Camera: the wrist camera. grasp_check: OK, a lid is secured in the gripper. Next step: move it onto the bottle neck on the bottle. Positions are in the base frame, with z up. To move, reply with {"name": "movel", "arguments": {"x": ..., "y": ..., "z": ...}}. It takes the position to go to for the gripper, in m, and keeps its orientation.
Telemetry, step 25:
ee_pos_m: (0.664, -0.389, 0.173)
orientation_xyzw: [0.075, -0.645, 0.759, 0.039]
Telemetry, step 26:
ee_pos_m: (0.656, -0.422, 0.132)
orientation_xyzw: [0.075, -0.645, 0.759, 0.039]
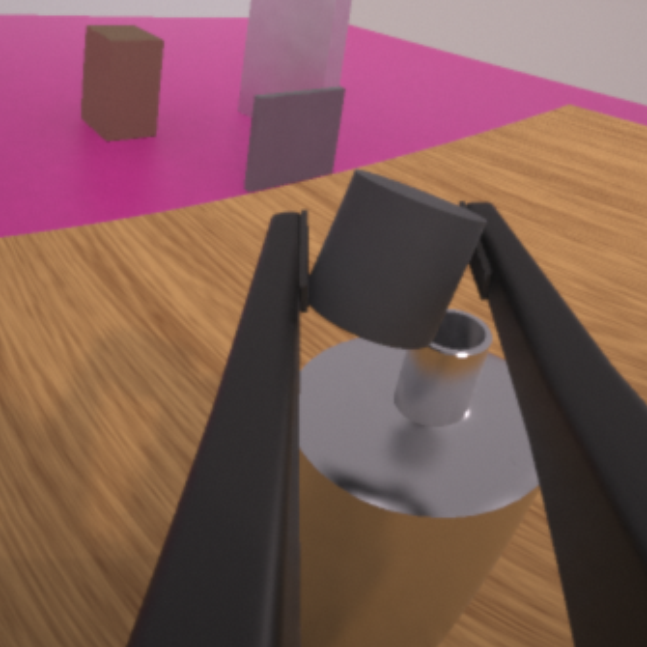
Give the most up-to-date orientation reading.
[0.075, -0.645, 0.759, 0.039]
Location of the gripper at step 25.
(0.664, -0.389, 0.173)
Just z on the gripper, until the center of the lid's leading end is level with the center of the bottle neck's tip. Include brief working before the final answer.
Now at (0.656, -0.422, 0.132)
Move by (0.000, 0.000, -0.013)
x: 0.656 + 0.000 = 0.656
y: -0.422 + 0.000 = -0.422
z: 0.132 - 0.013 = 0.119
Final answer: {"name": "movel", "arguments": {"x": 0.656, "y": -0.422, "z": 0.119}}
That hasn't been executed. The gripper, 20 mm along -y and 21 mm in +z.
{"name": "movel", "arguments": {"x": 0.656, "y": -0.442, "z": 0.153}}
